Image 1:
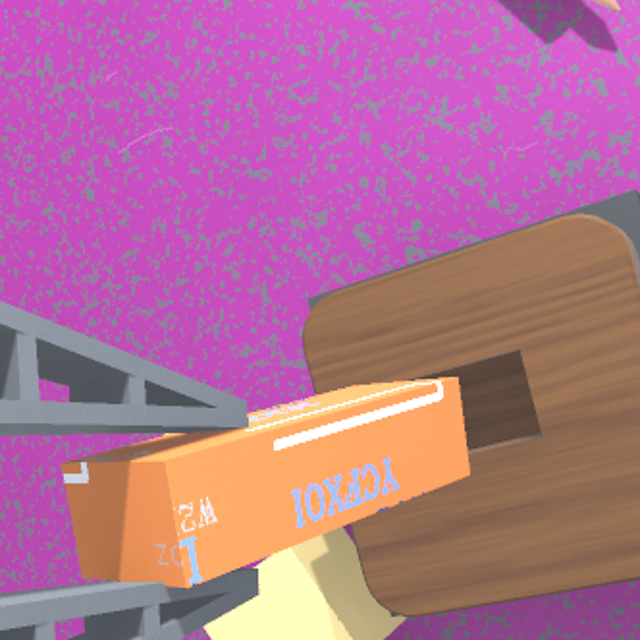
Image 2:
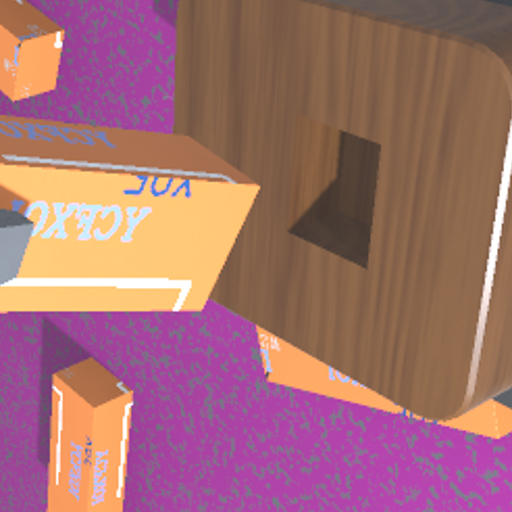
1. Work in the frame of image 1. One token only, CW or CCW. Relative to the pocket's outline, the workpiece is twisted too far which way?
CW

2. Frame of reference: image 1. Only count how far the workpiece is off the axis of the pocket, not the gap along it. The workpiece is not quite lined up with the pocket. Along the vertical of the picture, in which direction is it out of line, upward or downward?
Downward

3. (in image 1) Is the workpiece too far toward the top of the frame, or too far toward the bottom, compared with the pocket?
Too far toward the bottom

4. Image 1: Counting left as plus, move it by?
-4 mm

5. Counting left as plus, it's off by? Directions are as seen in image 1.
4 mm

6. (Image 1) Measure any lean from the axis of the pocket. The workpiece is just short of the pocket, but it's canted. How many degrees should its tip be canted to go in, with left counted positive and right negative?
+19°

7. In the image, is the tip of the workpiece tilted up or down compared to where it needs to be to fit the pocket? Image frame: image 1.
up

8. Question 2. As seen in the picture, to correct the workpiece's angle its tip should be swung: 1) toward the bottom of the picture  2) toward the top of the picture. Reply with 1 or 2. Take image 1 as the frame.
1

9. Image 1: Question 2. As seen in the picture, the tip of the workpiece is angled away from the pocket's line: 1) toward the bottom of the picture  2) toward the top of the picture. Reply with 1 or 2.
2
